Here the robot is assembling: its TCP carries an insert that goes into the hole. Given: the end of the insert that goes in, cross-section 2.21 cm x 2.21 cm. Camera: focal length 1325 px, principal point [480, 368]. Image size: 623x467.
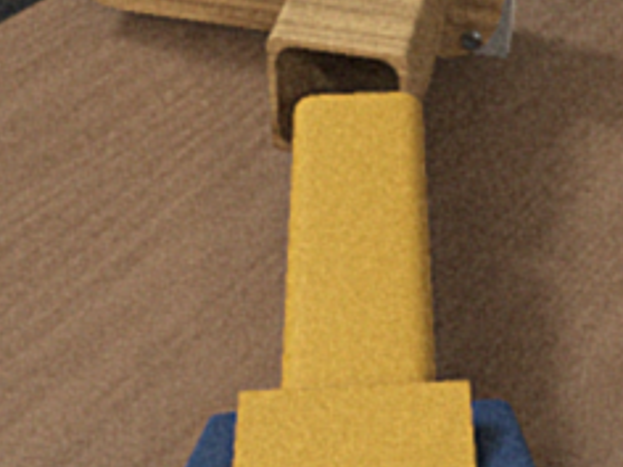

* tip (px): [361, 144]
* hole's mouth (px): [337, 105]
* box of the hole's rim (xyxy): [273, 42, 400, 163]
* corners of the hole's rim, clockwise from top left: [273, 42], [400, 61], [397, 163], [278, 145]
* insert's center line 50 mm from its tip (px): [362, 356]
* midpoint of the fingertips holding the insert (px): [362, 426]
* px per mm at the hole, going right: 5.7
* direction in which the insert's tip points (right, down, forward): [-0.06, -0.76, 0.65]
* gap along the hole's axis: 0.6 cm
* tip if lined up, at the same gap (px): [329, 126]
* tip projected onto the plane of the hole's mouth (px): [368, 123]
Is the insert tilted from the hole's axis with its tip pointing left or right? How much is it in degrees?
left, 12.2°
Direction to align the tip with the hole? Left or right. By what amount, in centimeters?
left, 0.6 cm
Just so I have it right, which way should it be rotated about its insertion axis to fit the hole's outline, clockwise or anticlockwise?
Clockwise
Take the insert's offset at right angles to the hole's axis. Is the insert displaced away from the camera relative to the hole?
Yes
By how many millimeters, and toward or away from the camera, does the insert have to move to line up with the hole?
1 mm toward the camera.
